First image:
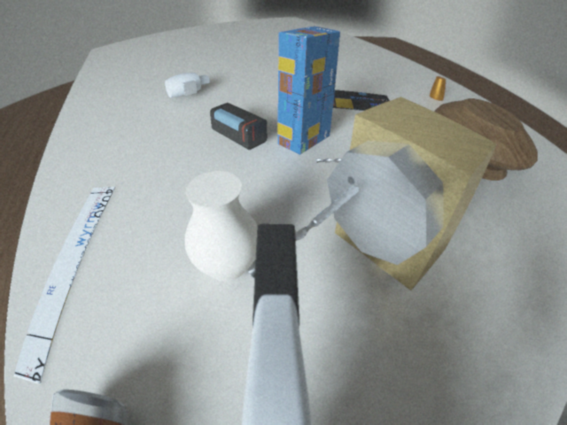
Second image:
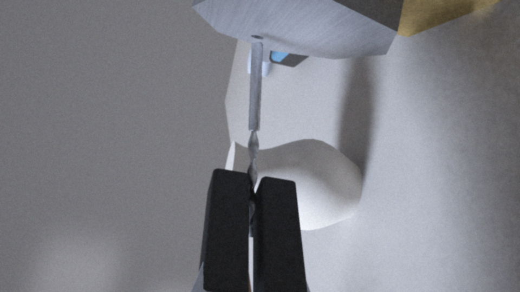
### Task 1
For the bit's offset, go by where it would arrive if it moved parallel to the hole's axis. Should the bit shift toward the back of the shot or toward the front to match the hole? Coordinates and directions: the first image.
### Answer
Toward the back
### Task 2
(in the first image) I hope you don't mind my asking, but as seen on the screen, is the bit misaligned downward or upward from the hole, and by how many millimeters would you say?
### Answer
Downward, 4 mm
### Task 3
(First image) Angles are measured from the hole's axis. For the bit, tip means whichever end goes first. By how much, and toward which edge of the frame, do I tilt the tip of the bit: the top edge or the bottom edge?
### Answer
6° toward the bottom edge
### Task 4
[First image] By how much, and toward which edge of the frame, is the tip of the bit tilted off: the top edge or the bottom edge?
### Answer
6° toward the top edge
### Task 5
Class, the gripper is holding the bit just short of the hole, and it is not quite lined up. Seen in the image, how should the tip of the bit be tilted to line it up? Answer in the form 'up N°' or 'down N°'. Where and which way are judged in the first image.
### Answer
down 6°
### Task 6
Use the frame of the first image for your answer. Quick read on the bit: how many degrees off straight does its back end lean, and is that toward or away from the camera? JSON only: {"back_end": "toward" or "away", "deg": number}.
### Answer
{"back_end": "away", "deg": 6}
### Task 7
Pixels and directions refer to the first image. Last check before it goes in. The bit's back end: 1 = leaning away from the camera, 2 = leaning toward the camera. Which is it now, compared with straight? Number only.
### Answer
1
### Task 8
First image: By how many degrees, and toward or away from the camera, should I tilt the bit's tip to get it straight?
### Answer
6 degrees, away from the camera.
